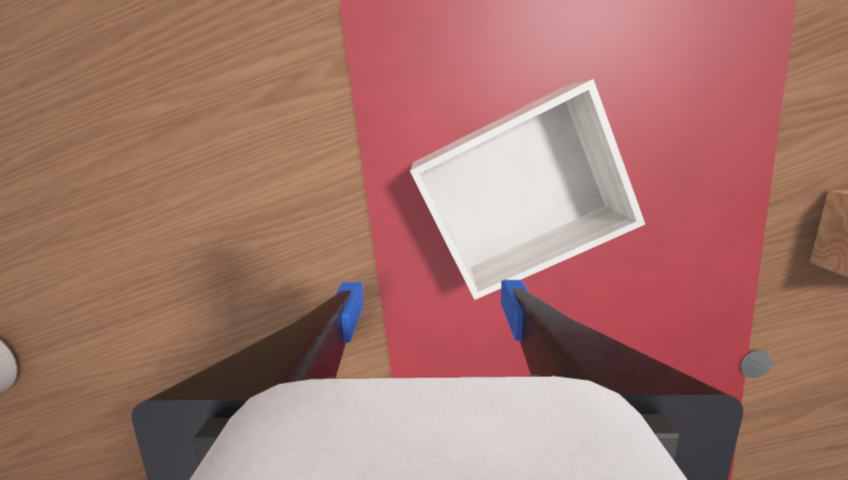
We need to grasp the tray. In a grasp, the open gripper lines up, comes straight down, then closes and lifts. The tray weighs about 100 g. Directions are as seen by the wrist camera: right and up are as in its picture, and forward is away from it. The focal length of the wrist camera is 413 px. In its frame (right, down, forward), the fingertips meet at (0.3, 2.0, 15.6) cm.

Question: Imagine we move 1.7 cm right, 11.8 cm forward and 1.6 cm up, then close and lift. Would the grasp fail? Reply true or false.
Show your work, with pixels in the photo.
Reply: Open fingertips: (415, 247) and (493, 246)
Their height above the table: 4.4 cm
Way in: clear.
The fingers overlap it by 0.8 cm from their tips.
Width at the pads: 0.7 cm
Once gripped, the pads press on it head-on.
Weight: about 100 g
Center of mass: (518, 189), 5.8 cm horizontally from the middle of where it's gripped
The pads can hold that.
Answer: false

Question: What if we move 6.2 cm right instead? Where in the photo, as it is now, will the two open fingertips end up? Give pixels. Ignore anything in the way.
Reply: (527, 294) and (665, 292)

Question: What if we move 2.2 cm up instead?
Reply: (363, 235) and (500, 233)

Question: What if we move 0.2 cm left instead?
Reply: (357, 294) and (494, 292)

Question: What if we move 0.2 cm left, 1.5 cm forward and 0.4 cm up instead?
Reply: (364, 278) and (489, 276)

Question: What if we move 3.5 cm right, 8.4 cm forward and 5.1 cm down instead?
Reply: (443, 362) and (533, 361)

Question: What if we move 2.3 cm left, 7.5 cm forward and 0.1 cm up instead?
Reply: (341, 275) and (434, 273)

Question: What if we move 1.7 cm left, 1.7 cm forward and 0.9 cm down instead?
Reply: (327, 310) and (451, 309)

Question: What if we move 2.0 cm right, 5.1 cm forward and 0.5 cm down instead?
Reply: (417, 291) and (520, 289)
